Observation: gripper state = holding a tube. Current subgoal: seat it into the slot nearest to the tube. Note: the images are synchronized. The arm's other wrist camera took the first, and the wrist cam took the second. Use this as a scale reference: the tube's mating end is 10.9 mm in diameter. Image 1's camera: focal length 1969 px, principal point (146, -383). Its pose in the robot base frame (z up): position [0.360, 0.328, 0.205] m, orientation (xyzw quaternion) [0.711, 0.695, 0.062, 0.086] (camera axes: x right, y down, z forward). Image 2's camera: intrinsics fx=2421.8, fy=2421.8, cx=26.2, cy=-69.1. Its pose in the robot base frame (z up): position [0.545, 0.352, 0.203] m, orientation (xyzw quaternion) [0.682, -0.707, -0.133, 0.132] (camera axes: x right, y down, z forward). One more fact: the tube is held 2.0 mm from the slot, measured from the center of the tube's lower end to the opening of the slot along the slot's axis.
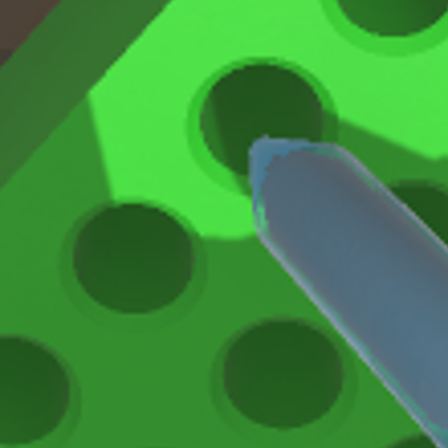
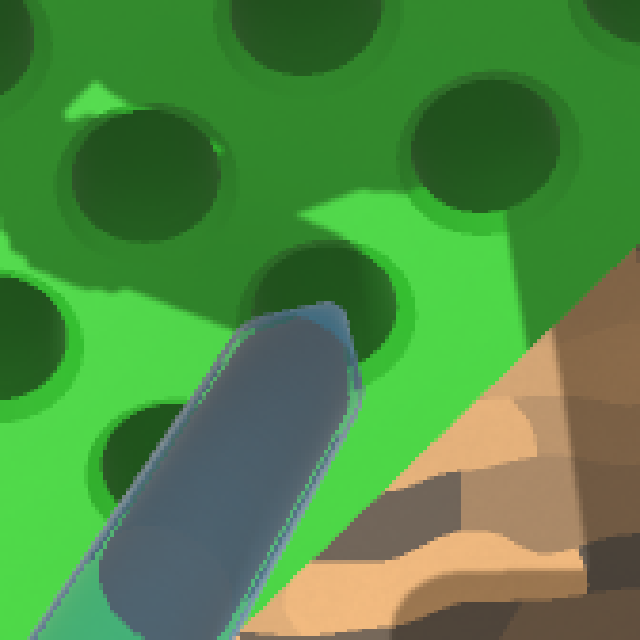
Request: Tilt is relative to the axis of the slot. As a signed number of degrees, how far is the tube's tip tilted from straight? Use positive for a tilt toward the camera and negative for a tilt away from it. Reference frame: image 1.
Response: +2°
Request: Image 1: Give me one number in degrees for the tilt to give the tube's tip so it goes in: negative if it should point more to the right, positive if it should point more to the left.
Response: -23°
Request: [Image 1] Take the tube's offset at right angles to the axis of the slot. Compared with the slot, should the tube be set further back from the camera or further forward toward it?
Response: Further forward
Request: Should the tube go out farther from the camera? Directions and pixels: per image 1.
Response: No
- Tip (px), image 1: (262, 151)
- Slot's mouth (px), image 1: (262, 127)
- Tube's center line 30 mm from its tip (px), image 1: (425, 323)
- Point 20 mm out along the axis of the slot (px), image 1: (268, 239)
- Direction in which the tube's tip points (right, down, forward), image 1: [-0.37, -0.20, 0.91]
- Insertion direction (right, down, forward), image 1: [0.03, -0.21, 0.98]
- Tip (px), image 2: (330, 317)
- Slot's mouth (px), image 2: (326, 318)
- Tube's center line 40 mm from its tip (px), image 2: (150, 611)
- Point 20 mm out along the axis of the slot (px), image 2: (360, 462)
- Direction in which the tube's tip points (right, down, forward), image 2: [0.39, -0.33, 0.86]
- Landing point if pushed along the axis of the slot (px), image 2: (326, 303)
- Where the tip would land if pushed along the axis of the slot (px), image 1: (262, 140)
